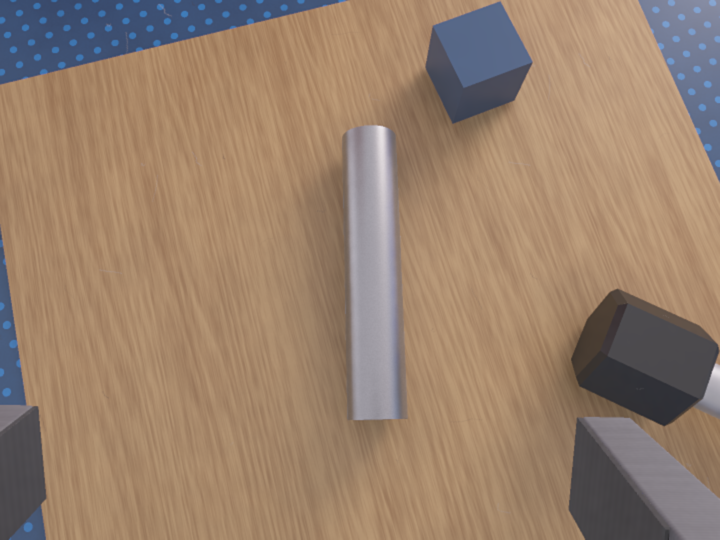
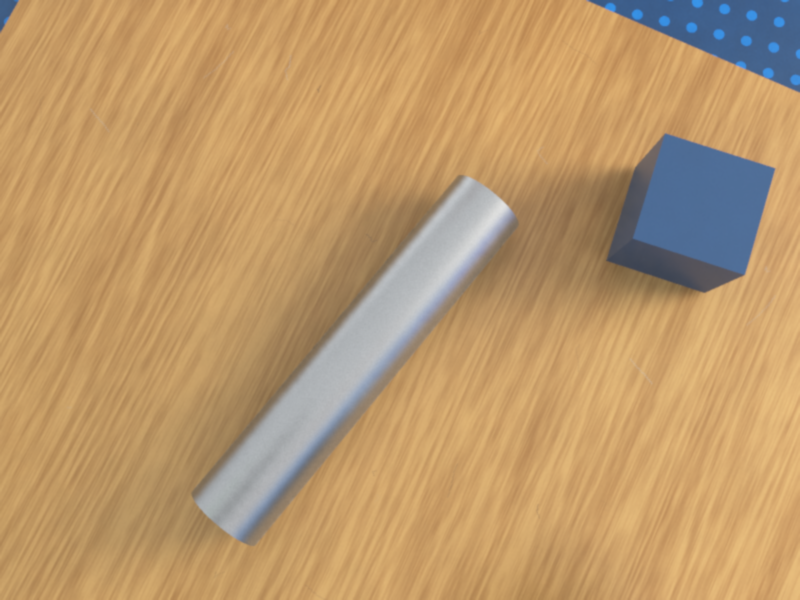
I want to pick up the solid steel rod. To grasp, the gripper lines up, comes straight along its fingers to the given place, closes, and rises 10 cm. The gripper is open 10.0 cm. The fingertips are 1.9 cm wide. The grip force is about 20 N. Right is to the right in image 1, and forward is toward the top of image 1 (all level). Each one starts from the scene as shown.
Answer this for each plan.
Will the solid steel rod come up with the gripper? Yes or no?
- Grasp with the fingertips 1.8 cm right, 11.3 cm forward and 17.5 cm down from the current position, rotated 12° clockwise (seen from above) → No
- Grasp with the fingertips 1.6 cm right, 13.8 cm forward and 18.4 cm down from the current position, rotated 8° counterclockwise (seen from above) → No
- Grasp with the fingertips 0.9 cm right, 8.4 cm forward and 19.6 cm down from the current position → Yes
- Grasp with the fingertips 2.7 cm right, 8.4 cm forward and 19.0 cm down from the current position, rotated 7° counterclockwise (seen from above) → Yes
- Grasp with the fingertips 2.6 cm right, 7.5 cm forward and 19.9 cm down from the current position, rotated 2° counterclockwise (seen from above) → Yes
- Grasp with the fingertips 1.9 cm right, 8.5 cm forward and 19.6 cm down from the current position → Yes
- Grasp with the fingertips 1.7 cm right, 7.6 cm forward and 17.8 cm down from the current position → No
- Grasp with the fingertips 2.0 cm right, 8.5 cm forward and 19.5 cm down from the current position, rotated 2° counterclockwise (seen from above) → Yes
